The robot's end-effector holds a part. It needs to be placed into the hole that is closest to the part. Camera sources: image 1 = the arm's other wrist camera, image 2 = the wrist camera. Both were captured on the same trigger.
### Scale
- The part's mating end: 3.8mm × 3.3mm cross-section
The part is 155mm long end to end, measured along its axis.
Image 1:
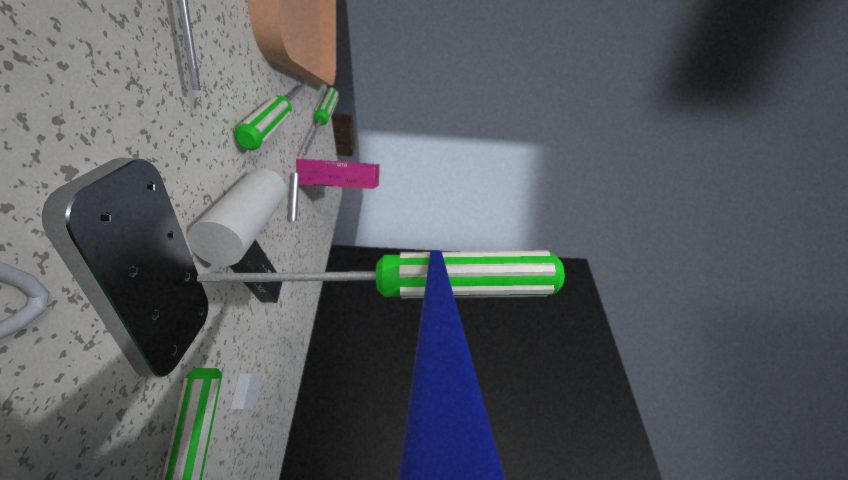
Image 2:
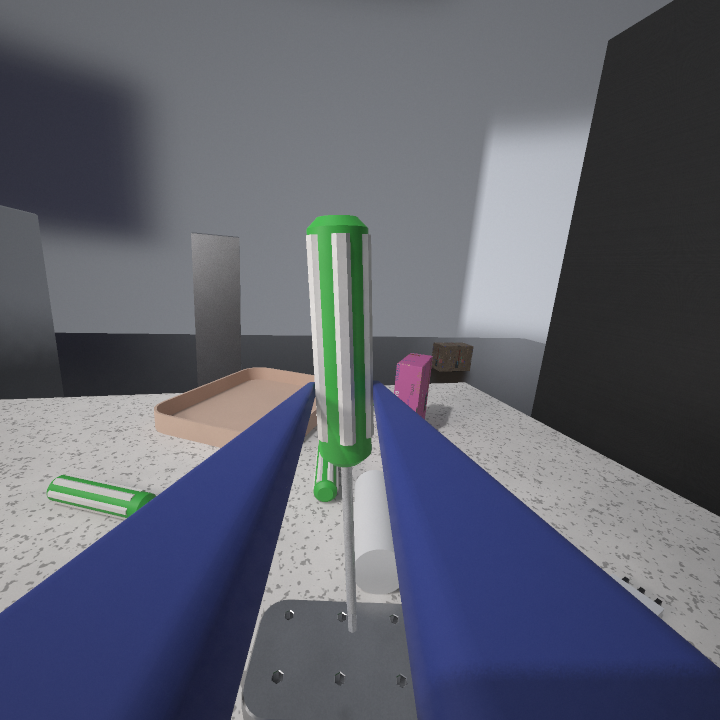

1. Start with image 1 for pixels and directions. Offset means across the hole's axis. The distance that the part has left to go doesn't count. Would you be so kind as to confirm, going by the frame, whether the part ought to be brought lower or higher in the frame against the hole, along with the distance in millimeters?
Higher, 1.6 mm

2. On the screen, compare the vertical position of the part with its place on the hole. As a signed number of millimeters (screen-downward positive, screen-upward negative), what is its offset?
+1.6 mm

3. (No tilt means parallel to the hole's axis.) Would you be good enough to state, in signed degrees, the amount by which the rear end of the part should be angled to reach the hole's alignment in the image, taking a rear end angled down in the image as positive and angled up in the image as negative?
+3°

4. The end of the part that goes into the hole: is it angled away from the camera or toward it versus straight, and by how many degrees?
Away from the camera, 4°

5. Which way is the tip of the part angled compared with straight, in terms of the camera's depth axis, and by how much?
Away from the camera, 4°

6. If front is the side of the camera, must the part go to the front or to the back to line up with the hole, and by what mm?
To the front, 3.7 mm.

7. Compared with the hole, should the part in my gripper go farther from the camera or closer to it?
It should go closer to the camera.
